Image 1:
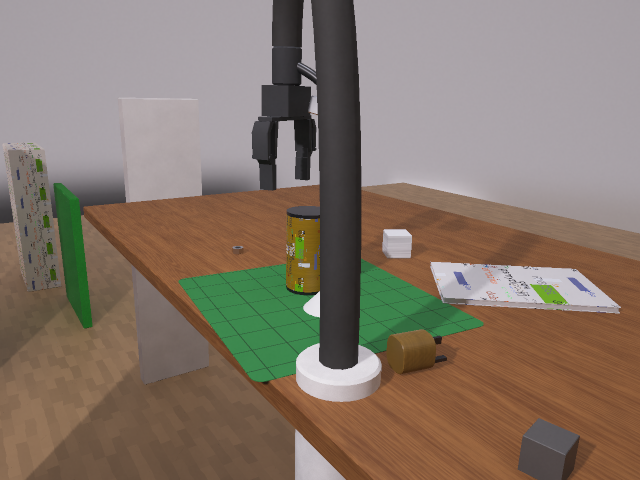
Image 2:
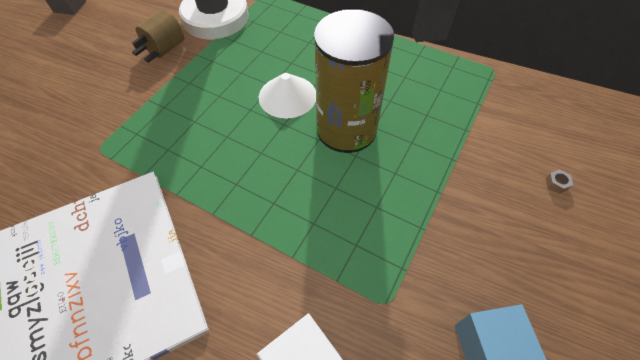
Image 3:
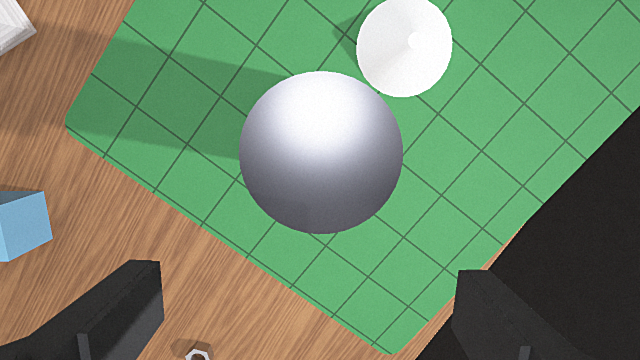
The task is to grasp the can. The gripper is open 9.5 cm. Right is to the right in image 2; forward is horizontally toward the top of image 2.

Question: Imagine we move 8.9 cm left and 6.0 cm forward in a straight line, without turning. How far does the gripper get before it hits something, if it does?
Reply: All the way
